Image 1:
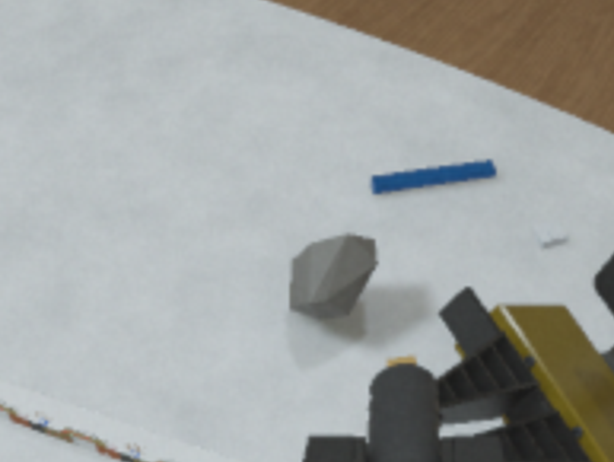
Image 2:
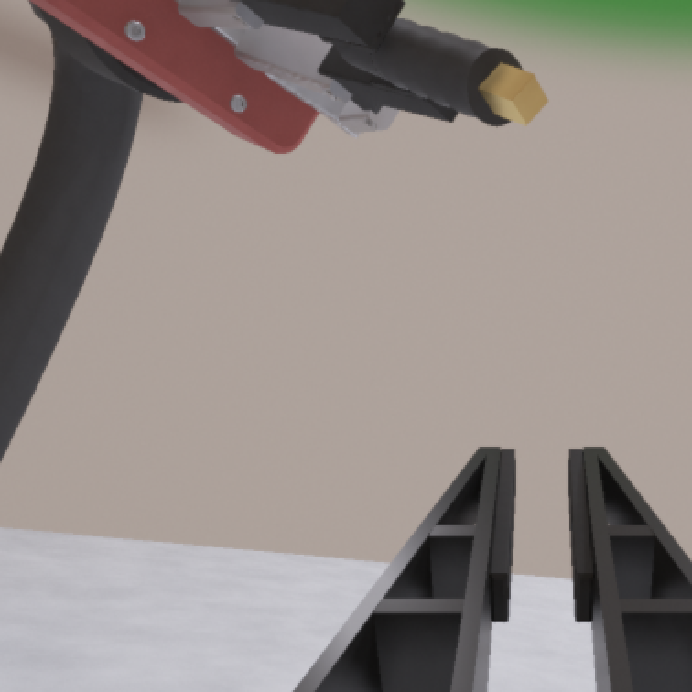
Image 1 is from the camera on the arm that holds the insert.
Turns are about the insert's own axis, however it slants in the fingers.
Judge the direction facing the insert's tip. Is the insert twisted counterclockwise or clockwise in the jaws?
clockwise

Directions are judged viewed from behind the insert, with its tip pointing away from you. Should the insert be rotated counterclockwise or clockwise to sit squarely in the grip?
clockwise
